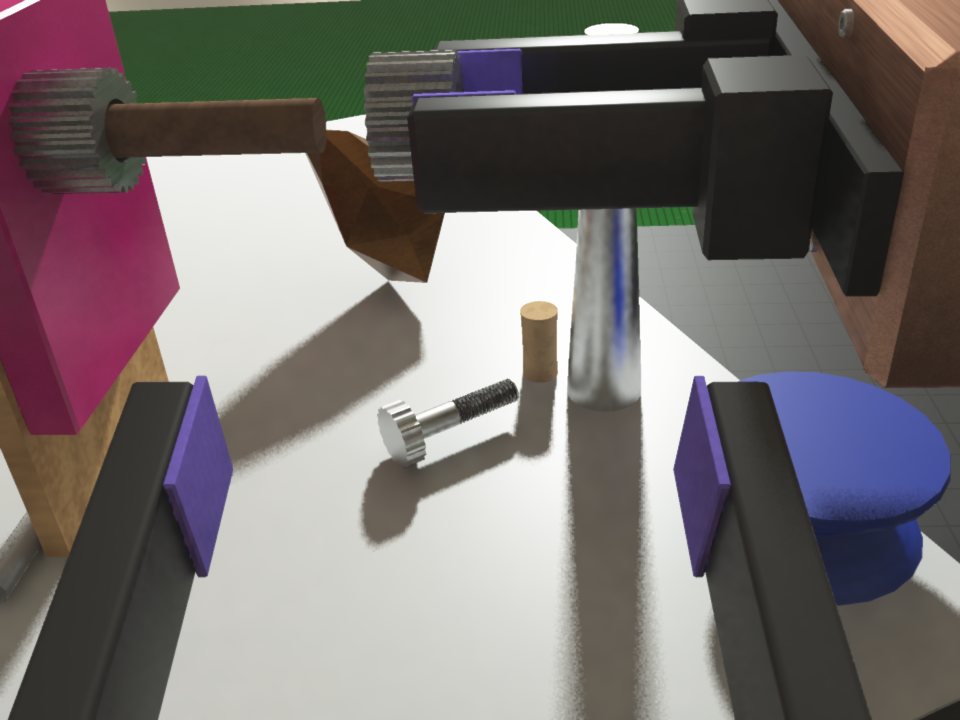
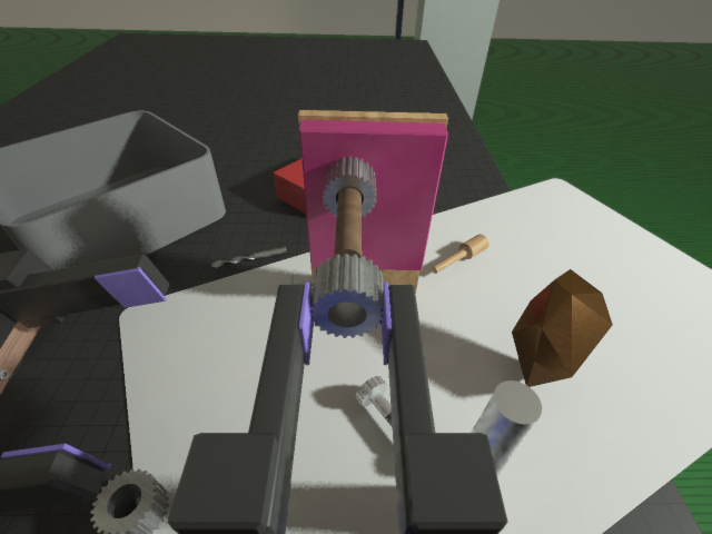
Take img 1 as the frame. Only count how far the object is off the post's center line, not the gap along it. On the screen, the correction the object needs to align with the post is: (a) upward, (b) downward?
(b) downward
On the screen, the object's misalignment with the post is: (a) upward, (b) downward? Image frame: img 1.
(a) upward
